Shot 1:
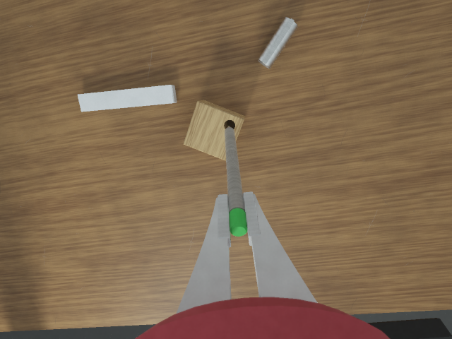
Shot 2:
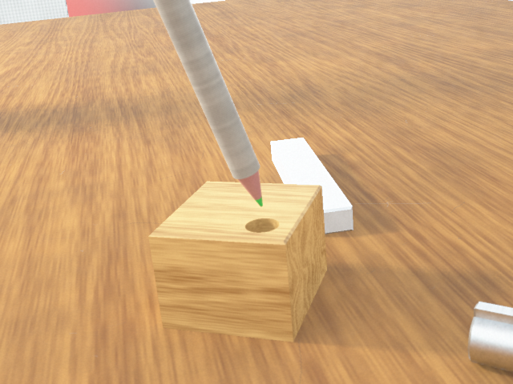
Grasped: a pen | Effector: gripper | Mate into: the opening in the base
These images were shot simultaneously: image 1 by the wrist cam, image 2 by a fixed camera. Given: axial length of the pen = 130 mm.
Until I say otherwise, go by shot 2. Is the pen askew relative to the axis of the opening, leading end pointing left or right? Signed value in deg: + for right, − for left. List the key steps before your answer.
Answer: Leading end at (261, 205)
50 mm back along its center line: (196, 56)
If it were straight, that would be at (246, 39)
The difference has a component of 50.4 px left
At about 3.67 px/mm, that's 50.4 / 3.67 = 13.7 mm
Its back end leans asin(13.7 / 50) = 16° that way, so its leading end points right
Answer: 16
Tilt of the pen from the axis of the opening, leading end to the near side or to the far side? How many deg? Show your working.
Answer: If it were straight, the pen would be seen about 68° from end-on
It's seen about 61° from end-on
Its back end leans 68 - 61 = 7° to the near side, so its leading end points to the far side
Answer: Far side, 7°
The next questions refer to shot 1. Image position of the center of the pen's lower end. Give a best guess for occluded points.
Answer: (228, 126)
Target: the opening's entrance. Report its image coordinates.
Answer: (229, 125)
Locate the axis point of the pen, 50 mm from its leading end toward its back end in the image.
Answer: (231, 152)
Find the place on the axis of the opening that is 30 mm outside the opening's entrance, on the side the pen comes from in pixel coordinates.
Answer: (226, 129)
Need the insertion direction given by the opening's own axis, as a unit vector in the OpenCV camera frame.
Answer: [0.11, -0.27, 0.96]
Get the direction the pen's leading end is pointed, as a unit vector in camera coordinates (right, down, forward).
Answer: [-0.02, -0.53, 0.85]
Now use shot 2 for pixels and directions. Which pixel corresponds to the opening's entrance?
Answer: (262, 225)
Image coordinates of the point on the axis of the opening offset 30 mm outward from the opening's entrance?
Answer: (253, 131)
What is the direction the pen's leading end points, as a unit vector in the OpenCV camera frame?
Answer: [0.35, 0.82, 0.45]
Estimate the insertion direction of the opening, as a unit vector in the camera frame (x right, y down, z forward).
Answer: [0.09, 0.94, 0.34]
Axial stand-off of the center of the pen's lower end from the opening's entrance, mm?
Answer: 6.4 mm
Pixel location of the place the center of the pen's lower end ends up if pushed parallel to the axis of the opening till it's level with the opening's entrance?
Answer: (263, 225)
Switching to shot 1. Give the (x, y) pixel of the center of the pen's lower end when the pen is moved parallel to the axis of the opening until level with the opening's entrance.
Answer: (229, 125)
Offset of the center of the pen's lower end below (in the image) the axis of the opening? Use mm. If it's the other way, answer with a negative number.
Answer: -0.4
